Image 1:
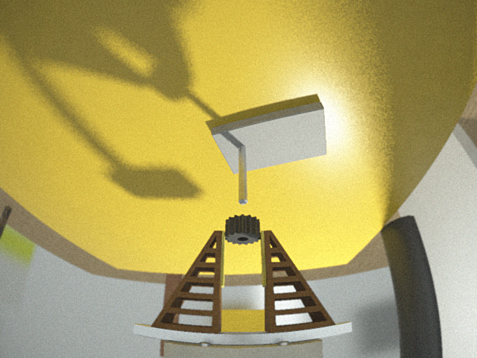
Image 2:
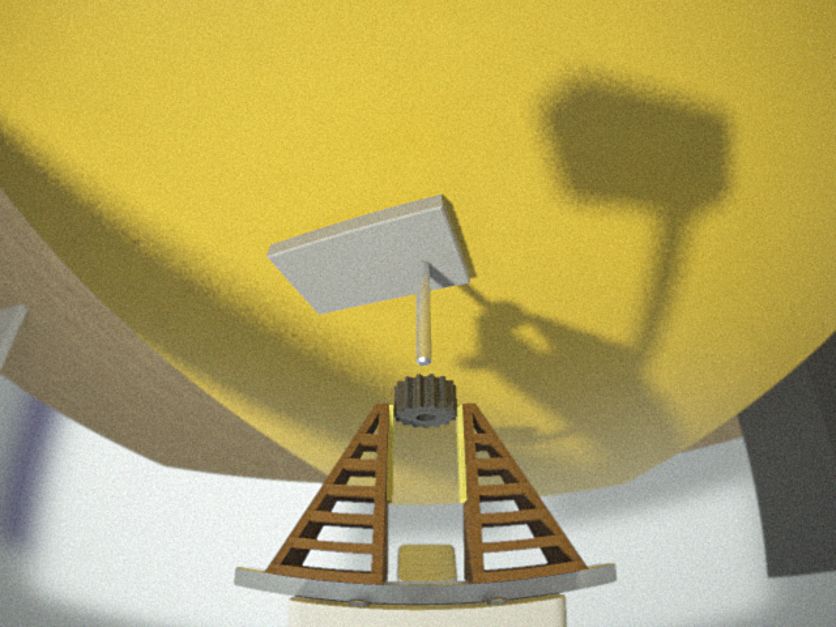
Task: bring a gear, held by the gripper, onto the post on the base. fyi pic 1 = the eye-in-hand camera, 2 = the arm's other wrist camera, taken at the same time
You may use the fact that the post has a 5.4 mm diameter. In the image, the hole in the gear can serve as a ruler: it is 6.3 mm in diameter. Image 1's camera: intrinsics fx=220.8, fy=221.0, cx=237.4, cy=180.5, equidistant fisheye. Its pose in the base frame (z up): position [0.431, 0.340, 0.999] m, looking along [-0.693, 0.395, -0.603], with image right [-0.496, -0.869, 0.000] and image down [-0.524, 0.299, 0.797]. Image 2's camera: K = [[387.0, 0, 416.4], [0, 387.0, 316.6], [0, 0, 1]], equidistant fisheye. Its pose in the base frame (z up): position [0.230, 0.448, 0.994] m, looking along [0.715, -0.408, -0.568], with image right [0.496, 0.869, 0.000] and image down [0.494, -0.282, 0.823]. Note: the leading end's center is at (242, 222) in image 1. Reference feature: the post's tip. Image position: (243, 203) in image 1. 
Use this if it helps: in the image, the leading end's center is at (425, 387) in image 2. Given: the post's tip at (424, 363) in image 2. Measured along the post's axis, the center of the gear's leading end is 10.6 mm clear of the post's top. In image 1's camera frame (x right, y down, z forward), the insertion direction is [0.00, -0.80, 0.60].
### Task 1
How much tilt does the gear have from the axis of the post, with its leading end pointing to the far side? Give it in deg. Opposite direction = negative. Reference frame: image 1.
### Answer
-1
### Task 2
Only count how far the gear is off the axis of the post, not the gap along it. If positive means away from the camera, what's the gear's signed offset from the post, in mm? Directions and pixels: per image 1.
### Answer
+3.4 mm
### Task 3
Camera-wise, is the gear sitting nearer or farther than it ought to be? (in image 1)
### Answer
farther
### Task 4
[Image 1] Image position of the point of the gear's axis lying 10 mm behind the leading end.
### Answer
(242, 238)
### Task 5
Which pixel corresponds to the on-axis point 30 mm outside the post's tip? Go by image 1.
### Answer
(243, 252)
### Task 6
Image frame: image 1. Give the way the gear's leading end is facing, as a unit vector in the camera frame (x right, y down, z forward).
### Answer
[0.00, -0.81, 0.59]
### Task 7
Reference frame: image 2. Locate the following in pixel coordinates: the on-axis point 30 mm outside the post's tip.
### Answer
(424, 448)
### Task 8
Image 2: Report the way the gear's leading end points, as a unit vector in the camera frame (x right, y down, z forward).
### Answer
[0.00, -0.81, 0.59]
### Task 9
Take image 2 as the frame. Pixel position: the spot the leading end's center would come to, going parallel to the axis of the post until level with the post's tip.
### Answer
(425, 358)
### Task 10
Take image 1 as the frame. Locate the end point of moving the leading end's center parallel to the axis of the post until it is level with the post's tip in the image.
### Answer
(242, 206)
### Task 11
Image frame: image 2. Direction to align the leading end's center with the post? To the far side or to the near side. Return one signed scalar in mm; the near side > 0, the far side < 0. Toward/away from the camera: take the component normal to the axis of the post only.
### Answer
-3.4
